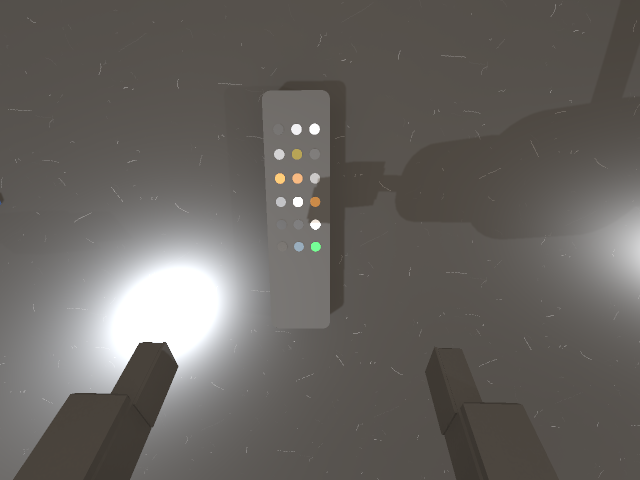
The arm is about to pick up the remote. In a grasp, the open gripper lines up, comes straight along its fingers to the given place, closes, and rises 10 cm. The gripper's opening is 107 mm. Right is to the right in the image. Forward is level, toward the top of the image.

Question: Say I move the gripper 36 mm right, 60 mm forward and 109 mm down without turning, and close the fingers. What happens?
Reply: A finger hits the remote on the way in.
